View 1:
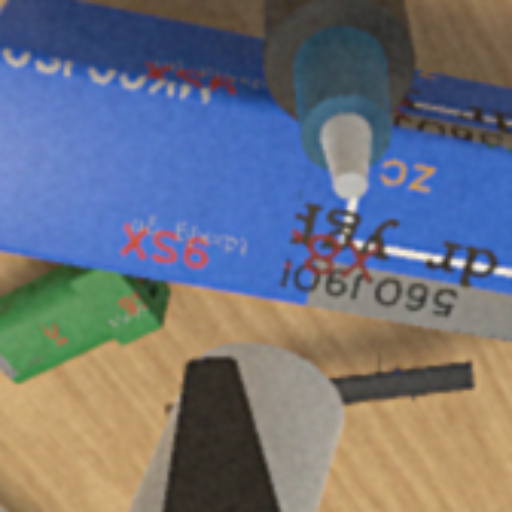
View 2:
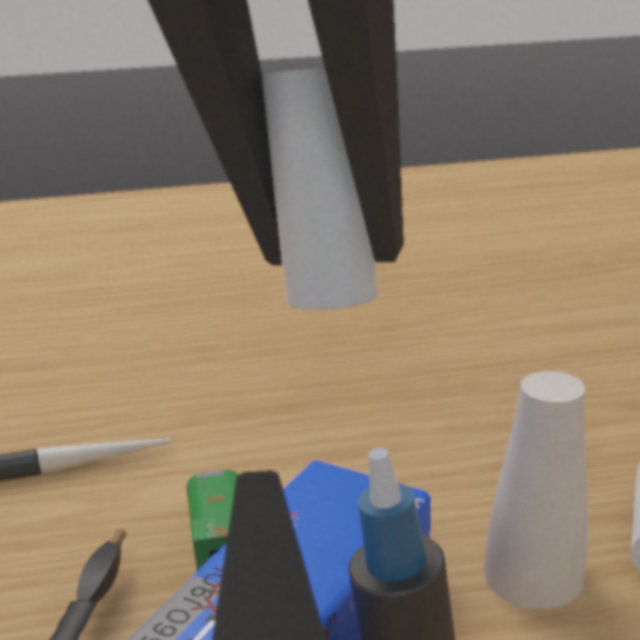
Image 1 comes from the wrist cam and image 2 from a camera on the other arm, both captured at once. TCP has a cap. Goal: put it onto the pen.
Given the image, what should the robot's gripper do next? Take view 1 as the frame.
Swing the cap's tail end 15.1° to the right, pivoting on its leading end. Shift the cap 0.0108 m to the right and 0.0080 m nearer to the camera. Then guide it straight on.

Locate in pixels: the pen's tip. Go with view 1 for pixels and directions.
(350, 186)

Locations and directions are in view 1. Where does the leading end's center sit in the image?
(265, 401)

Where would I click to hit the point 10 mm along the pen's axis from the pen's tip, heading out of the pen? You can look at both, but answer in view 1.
(355, 236)

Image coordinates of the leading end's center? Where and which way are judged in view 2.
(332, 300)

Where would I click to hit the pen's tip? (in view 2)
(378, 453)

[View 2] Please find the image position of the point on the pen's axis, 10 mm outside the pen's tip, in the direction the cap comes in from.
(371, 410)

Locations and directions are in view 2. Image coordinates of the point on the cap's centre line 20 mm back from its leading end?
(322, 193)

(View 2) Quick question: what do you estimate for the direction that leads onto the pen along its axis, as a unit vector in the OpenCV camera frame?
[0.14, 0.81, 0.57]

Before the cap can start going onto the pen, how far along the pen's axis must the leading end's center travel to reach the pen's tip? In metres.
0.0281 m

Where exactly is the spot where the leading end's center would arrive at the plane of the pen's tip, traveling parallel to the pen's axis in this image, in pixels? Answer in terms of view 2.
(354, 422)

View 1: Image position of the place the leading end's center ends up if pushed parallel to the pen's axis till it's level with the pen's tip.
(265, 243)

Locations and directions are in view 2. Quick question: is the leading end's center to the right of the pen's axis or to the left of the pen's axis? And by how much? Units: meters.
0.0038 m left

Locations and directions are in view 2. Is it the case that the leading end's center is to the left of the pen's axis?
Yes

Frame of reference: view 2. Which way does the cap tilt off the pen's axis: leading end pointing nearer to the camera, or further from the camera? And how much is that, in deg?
14.4° nearer

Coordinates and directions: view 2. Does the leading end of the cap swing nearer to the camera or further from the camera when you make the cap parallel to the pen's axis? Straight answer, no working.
Further
